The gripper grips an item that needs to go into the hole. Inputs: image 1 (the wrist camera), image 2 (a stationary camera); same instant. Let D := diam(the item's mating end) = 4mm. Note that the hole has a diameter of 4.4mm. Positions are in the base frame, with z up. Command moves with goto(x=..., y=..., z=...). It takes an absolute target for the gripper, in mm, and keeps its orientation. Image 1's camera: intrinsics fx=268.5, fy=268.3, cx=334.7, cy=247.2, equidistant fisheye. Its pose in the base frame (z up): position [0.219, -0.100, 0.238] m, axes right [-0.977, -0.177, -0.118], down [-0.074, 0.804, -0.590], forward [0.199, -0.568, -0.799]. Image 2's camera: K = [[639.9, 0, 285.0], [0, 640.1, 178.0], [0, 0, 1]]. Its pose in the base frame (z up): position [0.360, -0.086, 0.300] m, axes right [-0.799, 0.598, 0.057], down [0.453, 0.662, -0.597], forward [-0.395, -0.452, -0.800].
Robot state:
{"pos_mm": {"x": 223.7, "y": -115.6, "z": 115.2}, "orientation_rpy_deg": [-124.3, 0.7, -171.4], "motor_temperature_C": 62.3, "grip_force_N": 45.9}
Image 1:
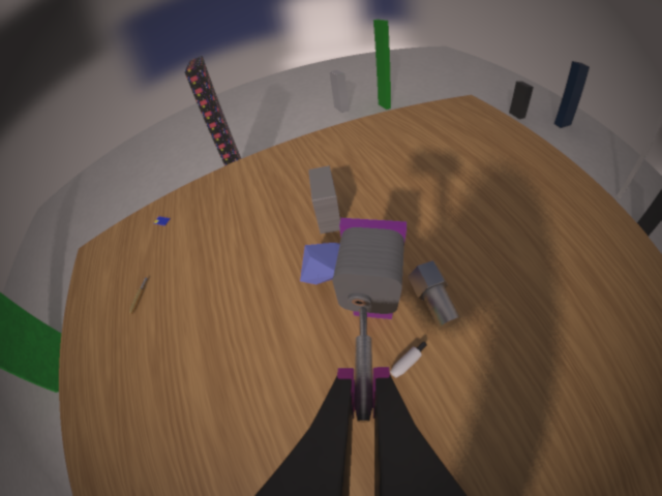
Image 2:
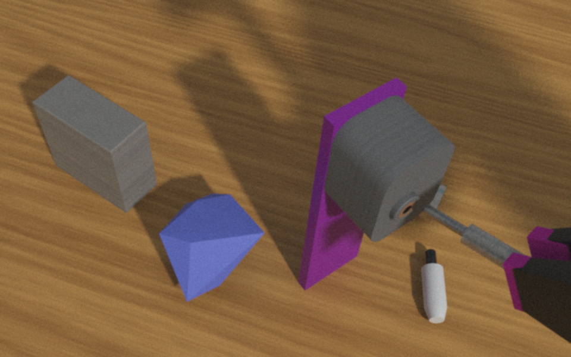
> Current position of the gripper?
{"x": 223.7, "y": -115.6, "z": 115.2}
